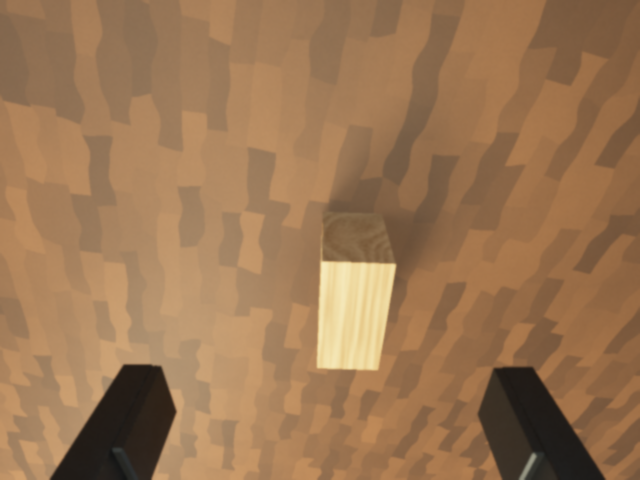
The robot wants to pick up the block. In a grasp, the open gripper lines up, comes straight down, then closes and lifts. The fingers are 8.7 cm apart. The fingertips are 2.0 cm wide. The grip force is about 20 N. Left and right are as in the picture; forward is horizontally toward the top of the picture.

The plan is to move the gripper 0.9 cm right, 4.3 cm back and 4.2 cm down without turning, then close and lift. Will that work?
No.

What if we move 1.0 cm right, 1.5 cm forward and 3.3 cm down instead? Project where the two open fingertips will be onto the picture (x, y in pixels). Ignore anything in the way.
[225, 275] and [487, 275]

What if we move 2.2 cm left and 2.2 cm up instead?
[40, 471] and [423, 476]

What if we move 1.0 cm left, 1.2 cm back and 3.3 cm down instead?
[181, 332] and [416, 333]
